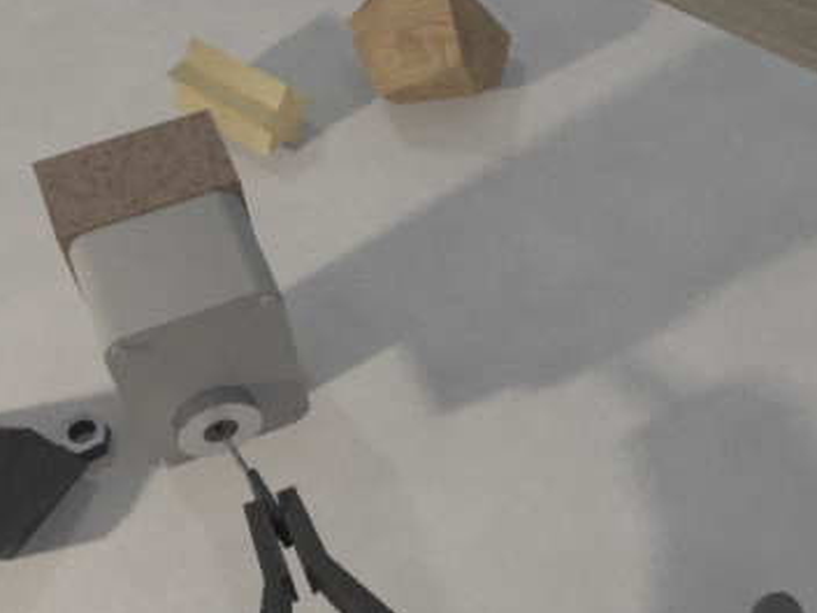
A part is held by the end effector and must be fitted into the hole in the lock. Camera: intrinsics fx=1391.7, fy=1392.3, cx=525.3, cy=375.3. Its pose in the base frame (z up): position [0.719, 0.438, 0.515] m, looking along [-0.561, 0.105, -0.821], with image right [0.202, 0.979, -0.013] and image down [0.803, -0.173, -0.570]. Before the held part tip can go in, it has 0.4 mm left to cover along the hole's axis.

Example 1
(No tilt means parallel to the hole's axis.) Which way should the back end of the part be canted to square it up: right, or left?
It should be canted left.

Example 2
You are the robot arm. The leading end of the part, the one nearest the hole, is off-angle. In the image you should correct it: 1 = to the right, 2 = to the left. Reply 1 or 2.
1

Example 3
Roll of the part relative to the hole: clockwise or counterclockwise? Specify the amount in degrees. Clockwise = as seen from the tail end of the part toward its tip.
Can't tell exactly from this view: probably between 14° clockwise and 32° counterclockwise. I'd look again from closer, or from another side.

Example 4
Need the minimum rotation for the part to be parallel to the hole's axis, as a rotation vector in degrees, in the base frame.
[-1, 7, -9]

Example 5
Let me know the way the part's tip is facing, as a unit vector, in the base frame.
[-0.93, -0.35, -0.12]

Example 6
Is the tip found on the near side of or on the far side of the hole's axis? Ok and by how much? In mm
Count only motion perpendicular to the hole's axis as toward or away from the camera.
near side, 1 mm

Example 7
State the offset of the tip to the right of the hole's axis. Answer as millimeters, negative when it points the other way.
0

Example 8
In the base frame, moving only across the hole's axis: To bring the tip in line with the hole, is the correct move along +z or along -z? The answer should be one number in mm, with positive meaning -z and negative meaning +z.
1

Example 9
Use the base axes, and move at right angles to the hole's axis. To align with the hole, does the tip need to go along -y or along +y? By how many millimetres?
0 mm

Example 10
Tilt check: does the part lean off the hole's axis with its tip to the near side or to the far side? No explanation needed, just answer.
far side
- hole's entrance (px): [220, 431]
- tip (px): [220, 430]
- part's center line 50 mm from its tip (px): [278, 522]
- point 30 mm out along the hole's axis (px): [245, 495]
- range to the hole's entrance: 52.7 cm
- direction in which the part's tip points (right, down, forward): [-0.53, -0.62, 0.58]
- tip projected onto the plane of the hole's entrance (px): [220, 429]
